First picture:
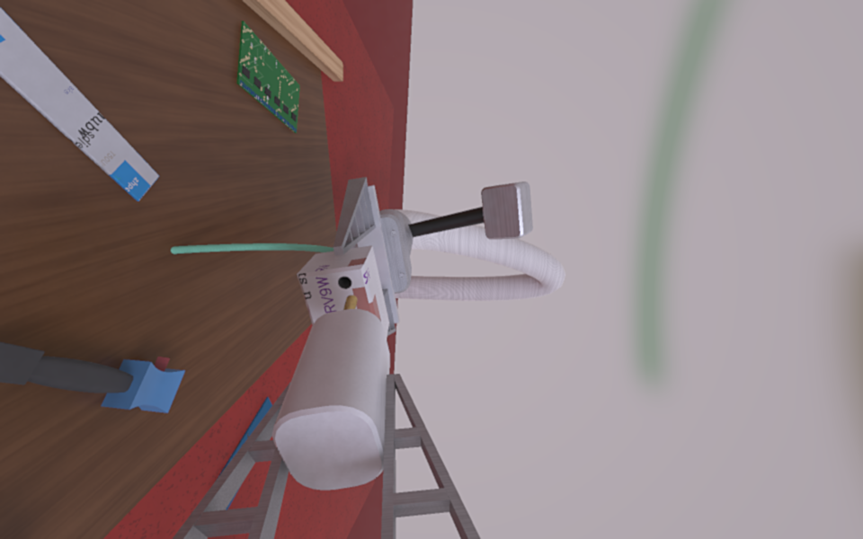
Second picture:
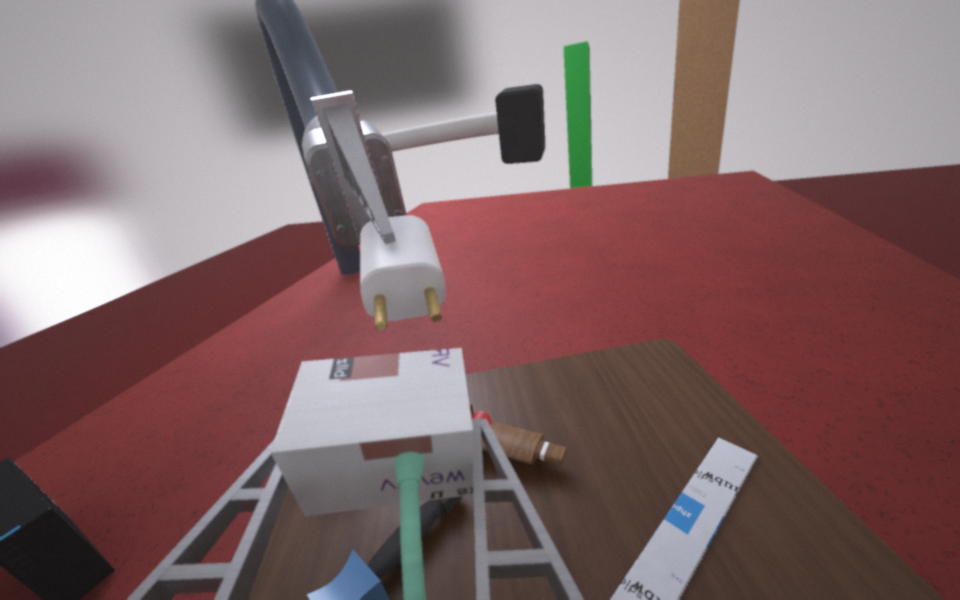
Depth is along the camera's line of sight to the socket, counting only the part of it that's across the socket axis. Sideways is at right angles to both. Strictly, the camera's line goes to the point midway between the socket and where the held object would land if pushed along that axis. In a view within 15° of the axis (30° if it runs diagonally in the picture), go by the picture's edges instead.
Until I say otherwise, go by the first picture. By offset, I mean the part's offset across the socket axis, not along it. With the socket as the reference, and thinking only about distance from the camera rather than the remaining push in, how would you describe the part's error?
Closer to the camera than the target

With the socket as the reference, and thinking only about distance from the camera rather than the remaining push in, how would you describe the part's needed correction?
Further from the camera

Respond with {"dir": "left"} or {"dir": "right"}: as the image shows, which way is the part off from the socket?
{"dir": "right"}

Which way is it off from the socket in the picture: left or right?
Right

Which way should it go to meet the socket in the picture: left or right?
Left

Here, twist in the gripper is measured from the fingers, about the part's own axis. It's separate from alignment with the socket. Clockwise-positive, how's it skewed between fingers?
-6°

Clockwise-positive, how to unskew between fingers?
+6°

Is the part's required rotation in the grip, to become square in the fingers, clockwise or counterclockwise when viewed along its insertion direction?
Clockwise

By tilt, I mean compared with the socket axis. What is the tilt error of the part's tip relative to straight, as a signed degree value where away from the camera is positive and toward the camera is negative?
-5°

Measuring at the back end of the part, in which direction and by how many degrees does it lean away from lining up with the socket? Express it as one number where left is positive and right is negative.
-5°
